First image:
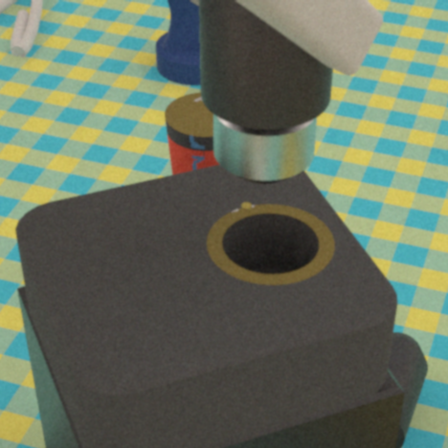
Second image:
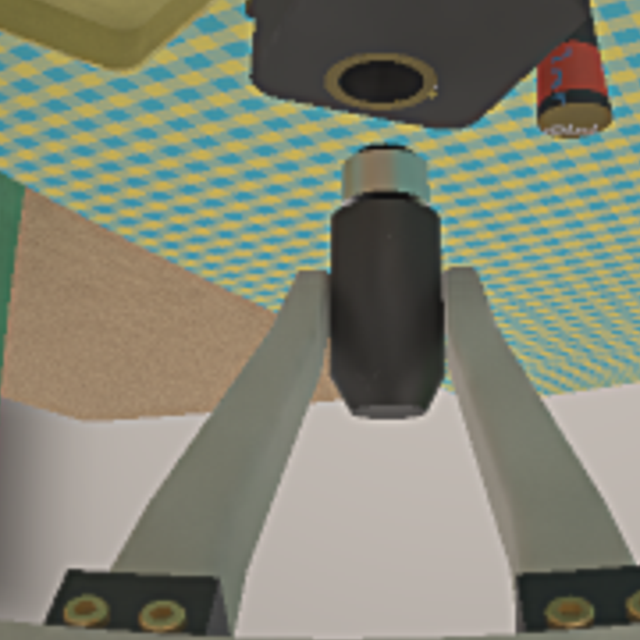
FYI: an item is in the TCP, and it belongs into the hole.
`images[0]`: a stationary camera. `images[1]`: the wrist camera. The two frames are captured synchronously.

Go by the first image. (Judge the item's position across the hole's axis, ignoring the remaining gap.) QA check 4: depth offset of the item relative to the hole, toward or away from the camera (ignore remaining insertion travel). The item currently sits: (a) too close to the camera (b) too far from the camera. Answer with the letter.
a
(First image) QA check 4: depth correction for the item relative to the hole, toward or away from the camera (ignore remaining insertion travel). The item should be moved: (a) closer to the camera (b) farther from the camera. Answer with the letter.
b
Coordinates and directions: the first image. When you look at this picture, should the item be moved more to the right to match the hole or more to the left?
right
